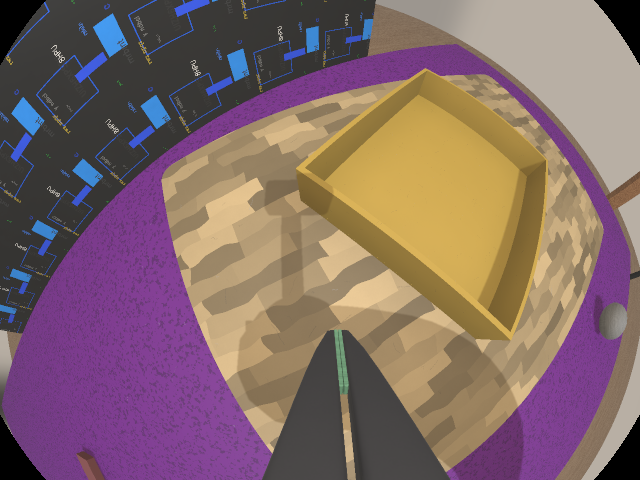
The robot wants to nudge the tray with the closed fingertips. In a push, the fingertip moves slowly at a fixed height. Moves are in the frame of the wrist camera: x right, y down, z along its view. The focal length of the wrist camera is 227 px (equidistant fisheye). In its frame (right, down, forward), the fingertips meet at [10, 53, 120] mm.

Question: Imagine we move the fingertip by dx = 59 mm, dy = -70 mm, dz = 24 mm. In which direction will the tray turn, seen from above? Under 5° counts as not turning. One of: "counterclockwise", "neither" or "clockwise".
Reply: neither

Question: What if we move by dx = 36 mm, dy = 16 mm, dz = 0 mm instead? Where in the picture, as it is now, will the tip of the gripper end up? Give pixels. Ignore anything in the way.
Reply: [396, 353]

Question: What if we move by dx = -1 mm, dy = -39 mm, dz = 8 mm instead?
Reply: [336, 263]

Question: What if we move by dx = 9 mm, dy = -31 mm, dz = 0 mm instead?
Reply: [354, 279]

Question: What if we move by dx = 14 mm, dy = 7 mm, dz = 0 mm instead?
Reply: [360, 343]

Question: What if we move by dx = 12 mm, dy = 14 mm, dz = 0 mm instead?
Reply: [357, 353]
